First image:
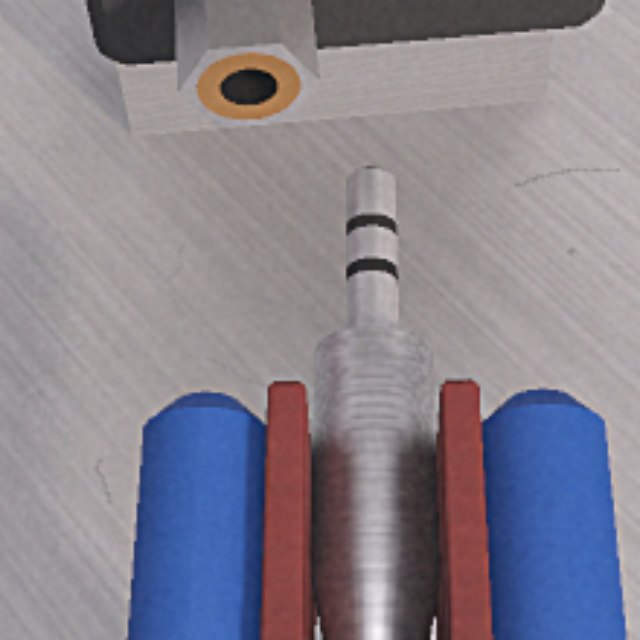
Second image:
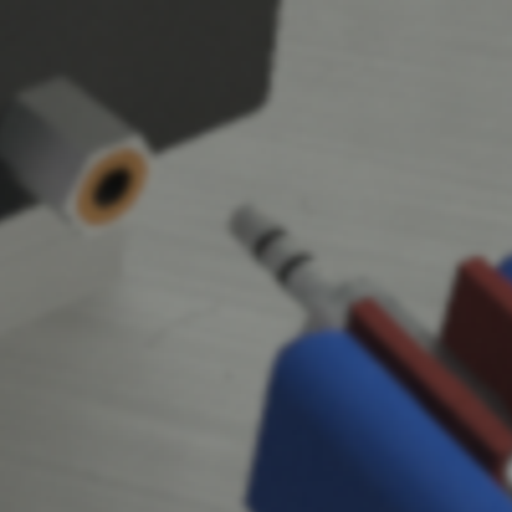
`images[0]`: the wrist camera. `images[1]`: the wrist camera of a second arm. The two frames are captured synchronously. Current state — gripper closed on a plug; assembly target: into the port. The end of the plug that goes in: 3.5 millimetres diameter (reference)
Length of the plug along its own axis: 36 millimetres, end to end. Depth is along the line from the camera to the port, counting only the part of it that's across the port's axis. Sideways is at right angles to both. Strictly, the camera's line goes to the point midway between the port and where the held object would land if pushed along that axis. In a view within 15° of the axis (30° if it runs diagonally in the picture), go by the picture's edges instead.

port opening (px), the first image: (249, 87)
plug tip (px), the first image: (370, 175)
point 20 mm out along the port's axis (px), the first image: (265, 323)
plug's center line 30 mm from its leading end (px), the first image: (375, 593)
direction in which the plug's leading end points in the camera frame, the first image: [0.00, -0.83, 0.56]
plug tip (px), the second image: (241, 215)
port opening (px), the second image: (111, 187)
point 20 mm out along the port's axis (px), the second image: (267, 312)
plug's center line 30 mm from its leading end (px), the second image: (471, 446)
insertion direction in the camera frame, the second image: [-0.51, -0.54, 0.67]
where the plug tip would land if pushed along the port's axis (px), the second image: (184, 172)
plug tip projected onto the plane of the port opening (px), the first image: (360, 93)
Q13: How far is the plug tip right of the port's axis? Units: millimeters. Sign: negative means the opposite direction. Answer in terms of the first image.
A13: 8.1
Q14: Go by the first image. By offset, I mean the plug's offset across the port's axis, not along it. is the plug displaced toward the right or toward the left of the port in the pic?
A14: toward the right
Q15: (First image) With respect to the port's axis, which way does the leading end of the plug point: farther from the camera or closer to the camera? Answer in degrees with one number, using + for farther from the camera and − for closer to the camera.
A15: -3
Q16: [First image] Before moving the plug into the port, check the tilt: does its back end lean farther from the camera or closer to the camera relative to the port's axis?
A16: farther
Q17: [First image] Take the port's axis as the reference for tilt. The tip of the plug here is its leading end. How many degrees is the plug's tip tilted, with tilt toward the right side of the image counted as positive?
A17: 5°
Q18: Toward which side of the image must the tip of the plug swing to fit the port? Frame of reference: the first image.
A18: Left
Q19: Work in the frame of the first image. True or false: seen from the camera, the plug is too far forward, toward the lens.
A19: False
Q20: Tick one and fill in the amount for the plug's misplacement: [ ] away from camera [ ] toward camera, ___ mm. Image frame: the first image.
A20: Away from camera, 2.0 mm
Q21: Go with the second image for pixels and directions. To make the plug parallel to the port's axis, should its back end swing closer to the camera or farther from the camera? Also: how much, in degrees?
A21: farther, 1°
